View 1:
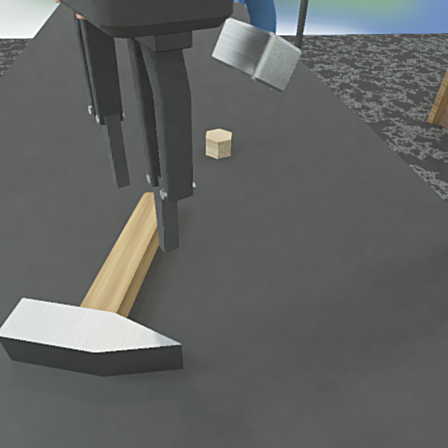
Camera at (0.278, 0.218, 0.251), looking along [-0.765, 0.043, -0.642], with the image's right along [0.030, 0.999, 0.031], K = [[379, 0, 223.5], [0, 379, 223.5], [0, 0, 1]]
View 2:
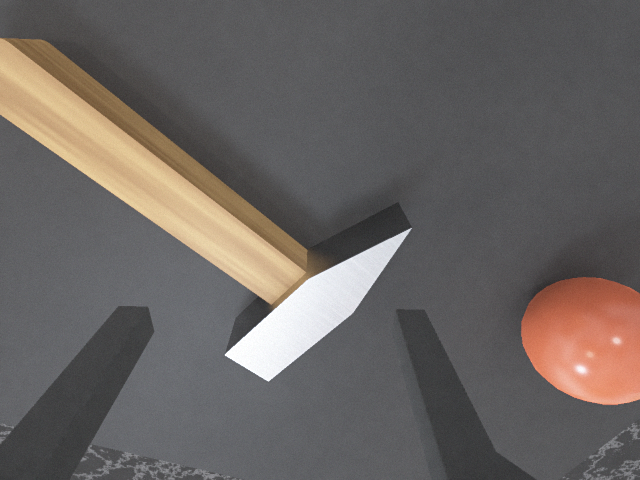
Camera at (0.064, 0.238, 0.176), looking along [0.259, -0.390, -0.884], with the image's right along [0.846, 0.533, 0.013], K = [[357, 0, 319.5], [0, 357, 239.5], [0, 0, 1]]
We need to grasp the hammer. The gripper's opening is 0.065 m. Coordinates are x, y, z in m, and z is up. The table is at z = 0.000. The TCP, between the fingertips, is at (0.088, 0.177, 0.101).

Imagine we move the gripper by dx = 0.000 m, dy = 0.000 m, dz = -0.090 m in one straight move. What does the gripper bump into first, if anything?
The hammer
